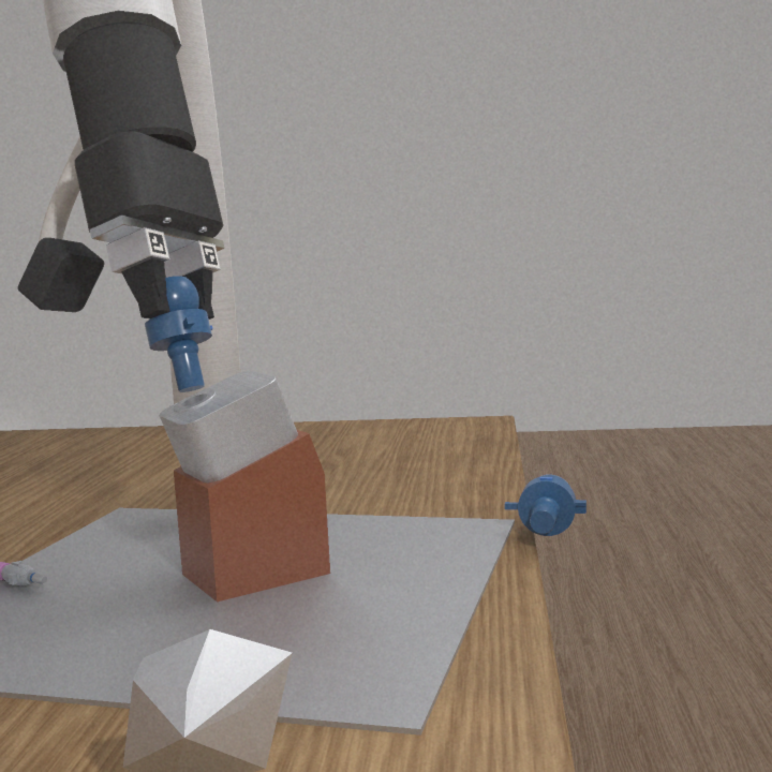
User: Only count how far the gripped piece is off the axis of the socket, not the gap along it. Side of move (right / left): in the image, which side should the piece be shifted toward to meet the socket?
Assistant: Left

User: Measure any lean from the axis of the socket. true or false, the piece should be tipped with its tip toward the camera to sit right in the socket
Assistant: false

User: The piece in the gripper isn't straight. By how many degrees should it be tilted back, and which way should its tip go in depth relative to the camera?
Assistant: 24°, tip away from the camera

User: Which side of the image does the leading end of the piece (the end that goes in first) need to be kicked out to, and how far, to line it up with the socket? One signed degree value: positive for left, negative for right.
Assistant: -10°

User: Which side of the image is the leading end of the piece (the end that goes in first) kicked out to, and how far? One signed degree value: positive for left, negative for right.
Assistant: 10°

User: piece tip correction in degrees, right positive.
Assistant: 10
